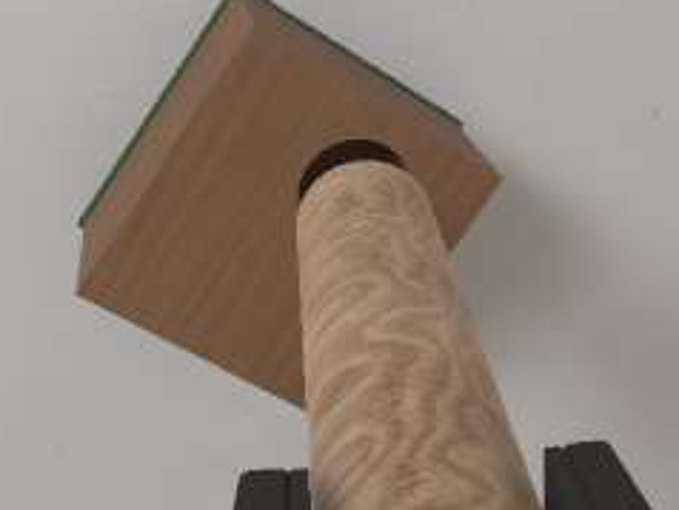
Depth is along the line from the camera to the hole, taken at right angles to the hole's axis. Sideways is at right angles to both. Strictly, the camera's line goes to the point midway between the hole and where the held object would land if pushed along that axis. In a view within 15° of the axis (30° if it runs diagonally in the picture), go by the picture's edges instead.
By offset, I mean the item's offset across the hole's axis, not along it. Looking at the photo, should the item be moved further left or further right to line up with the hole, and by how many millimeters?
Further right, 1.2 mm
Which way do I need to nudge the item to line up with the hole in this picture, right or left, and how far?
Right, 1.2 mm
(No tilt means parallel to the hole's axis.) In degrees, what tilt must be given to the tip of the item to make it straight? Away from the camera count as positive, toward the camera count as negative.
-3°
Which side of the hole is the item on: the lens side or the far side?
the lens side
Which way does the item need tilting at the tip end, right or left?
Left
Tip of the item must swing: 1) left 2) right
1
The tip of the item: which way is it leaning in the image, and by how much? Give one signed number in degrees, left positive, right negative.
-5°
